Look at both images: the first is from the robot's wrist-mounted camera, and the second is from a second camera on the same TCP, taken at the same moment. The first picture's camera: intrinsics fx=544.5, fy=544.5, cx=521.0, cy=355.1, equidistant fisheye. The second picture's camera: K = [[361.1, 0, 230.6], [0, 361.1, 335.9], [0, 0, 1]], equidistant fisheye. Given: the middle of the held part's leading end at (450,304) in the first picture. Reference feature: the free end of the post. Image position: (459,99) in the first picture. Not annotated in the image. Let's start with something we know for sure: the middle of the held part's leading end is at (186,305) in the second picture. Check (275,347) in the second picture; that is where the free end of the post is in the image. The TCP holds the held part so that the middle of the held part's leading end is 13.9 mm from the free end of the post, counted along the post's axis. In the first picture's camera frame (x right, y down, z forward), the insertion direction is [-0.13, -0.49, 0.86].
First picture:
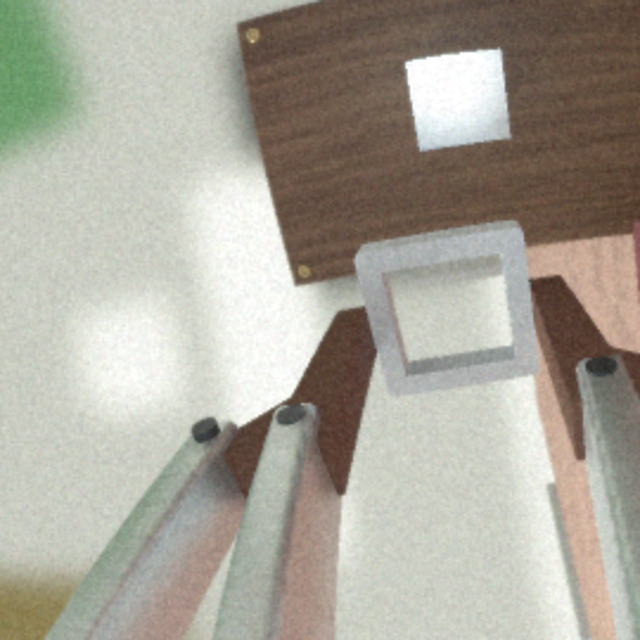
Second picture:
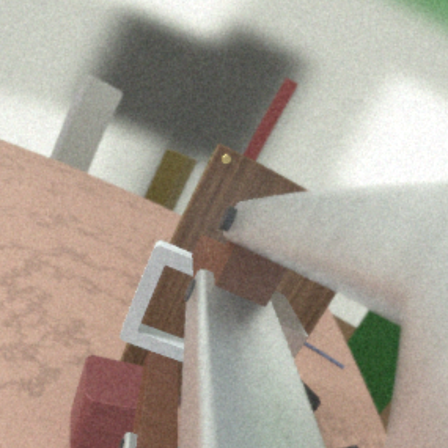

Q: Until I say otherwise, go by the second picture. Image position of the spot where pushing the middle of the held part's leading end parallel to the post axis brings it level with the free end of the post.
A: (186,289)
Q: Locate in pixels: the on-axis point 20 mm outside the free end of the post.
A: (285,376)
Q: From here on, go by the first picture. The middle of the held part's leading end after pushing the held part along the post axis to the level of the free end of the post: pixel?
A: (449,281)
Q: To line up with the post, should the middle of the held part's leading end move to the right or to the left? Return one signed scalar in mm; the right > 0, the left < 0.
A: +4
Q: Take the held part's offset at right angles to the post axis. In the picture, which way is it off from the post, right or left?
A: left
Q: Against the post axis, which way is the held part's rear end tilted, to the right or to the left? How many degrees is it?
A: left, 1.0°
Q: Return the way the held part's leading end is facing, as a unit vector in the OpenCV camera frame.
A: [-0.12, -0.48, 0.87]
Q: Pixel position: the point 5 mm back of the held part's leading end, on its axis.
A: (450,314)
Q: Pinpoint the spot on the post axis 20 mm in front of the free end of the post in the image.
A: (461,104)
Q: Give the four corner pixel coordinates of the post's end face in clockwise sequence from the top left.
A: (406,62), (500,48), (510,138), (419,151)
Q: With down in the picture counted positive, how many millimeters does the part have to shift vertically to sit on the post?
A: -44 mm
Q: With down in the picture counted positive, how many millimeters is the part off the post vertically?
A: 44 mm
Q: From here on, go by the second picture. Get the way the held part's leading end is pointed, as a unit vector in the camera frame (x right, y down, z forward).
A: [-0.12, -0.48, 0.87]
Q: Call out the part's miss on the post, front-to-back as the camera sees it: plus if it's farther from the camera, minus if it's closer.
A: -33 mm
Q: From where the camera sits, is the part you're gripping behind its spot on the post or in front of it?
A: In front
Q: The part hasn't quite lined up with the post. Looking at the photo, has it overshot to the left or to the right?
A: It has overshot to the left.
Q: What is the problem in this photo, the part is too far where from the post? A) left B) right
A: A
